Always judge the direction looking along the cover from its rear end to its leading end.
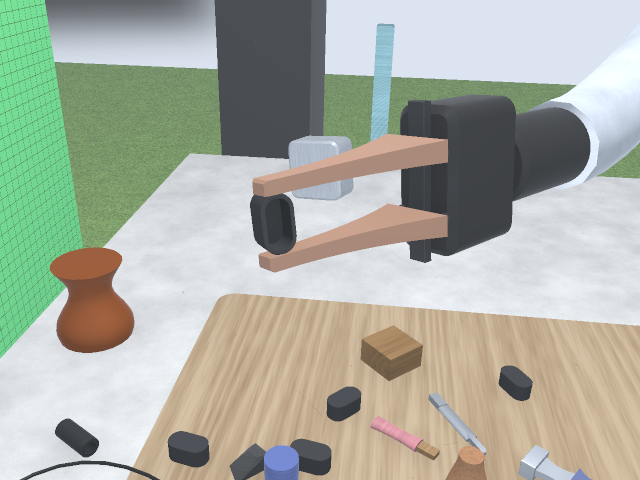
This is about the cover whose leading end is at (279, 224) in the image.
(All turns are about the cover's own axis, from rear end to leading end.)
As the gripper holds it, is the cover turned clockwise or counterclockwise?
clockwise
